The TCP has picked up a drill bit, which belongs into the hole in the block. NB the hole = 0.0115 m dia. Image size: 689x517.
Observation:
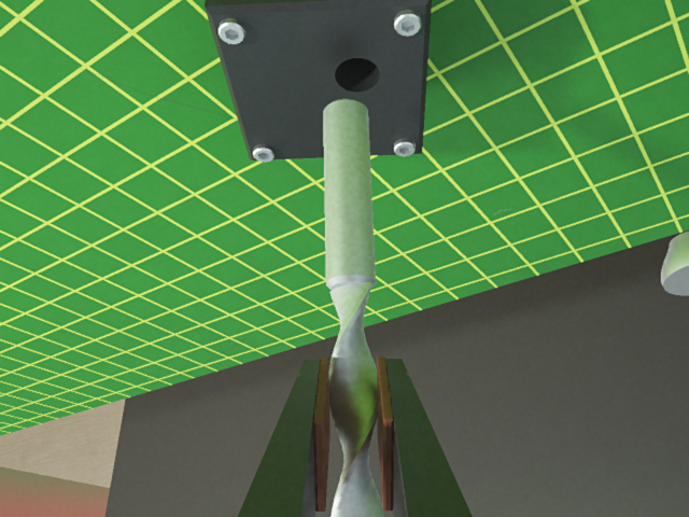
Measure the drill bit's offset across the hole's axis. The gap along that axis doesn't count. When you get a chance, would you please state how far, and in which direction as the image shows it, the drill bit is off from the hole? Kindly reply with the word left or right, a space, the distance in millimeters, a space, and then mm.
left 3.0 mm
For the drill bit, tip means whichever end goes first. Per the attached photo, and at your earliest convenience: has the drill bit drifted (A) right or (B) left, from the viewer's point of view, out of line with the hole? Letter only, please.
B
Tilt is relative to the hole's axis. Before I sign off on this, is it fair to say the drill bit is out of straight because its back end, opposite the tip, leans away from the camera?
Yes
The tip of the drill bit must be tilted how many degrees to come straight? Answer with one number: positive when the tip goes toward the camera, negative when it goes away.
-9.2°
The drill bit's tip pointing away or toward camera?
toward
